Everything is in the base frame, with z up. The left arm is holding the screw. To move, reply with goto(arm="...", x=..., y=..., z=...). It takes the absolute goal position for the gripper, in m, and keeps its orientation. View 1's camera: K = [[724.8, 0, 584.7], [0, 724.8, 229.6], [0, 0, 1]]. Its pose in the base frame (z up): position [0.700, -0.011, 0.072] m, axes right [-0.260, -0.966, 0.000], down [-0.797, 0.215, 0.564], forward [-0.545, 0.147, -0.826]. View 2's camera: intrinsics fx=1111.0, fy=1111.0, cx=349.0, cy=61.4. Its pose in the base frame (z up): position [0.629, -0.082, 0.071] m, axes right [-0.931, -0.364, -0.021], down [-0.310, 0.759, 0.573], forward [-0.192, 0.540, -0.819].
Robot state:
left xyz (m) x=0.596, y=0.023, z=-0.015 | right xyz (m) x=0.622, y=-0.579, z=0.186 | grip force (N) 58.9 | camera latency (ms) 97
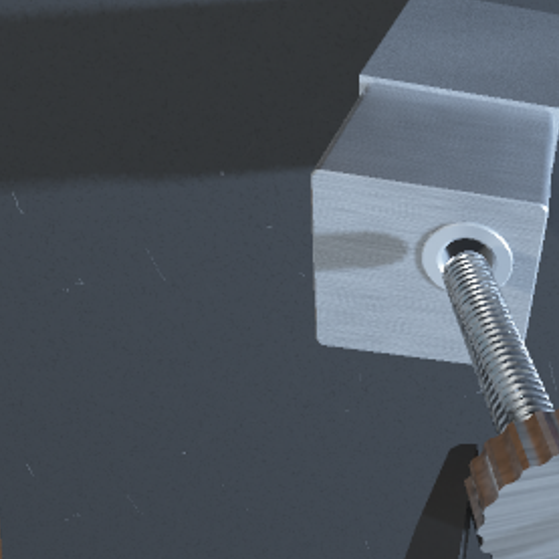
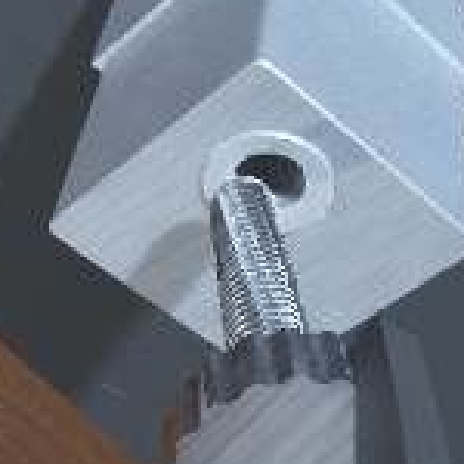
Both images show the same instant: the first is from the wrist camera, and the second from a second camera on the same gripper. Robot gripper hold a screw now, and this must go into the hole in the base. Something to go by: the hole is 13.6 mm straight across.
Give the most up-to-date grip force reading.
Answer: 58.9 N
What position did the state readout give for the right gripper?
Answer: x=0.622, y=-0.579, z=0.186
